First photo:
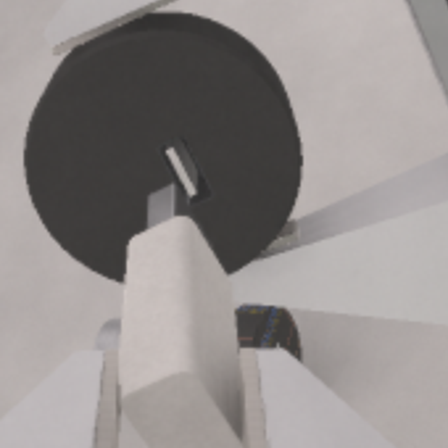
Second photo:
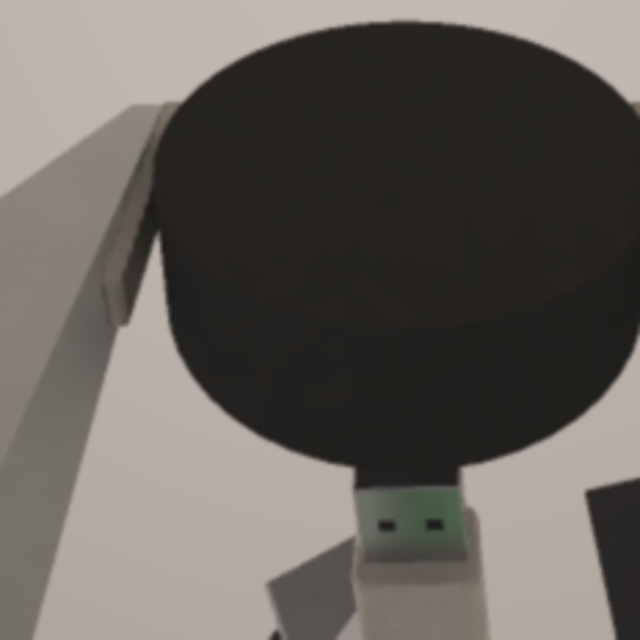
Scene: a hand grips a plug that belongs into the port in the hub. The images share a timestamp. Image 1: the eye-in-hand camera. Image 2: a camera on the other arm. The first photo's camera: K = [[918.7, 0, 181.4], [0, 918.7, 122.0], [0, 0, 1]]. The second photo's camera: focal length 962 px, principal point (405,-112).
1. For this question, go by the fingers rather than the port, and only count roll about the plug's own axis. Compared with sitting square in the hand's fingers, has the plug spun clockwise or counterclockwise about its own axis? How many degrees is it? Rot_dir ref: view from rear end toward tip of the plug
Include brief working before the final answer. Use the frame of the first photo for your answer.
Across its tip, its midline runs from (167,226) to (193,213)
Square in the fingers, that would run from (165,220) to (195,219)
So it's rolled about 28° counterclockwise
=> counterclockwise, 28 deg
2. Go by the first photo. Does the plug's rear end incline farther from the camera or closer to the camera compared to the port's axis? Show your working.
If it were straight, the plug would be seen about 25° from end-on
It's seen about 30° from end-on
Its rear end leans 30 - 25 = 5° farther from the camera, so its tip points closer to the camera
=> farther
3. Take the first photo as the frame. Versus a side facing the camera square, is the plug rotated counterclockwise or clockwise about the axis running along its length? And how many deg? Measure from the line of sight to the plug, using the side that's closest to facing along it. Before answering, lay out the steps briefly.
Across its tip, its midline runs from (167,226) to (193,213)
Square to the camera, that would run from (165,220) to (195,219)
So it's rolled about 28° counterclockwise
=> counterclockwise, 28 deg
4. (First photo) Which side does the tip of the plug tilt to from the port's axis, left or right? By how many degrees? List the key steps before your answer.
Tip at (180,220)
30 mm back along its center line: (181,348)
If it were straight, that would be at (175,328)
The difference has a component of 7.6 px right
At about 8.48 px/mm, that's 7.6 / 8.48 = 0.9 mm
Its rear end leans asin(0.9 / 30) = 2° that way, so its tip points left
=> left, 2 deg
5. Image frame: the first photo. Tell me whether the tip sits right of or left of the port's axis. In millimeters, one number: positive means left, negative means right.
+0.5
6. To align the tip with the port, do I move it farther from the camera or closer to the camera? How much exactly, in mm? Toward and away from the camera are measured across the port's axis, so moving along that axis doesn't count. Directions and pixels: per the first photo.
farther, 2.3 mm
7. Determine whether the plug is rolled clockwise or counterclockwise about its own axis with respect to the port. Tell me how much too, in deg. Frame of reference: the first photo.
counterclockwise, 2 deg
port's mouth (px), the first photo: (186,172)
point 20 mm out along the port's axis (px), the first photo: (184,220)
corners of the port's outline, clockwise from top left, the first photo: (158,147), (182,136), (213,195), (189,206)
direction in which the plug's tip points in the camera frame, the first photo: [-0.01, -0.41, 0.91]
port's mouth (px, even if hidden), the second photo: (428,289)
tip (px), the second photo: (406,469)
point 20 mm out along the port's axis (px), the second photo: (427,434)
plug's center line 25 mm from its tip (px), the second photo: (426,617)
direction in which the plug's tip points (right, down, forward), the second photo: [-0.09, -0.93, -0.36]
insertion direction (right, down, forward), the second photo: [0.00, -0.94, -0.35]
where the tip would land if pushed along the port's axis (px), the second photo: (406,294)
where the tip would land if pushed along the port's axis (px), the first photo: (183,159)
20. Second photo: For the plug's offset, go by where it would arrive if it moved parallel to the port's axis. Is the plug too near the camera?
Yes
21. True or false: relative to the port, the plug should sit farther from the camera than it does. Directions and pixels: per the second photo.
True
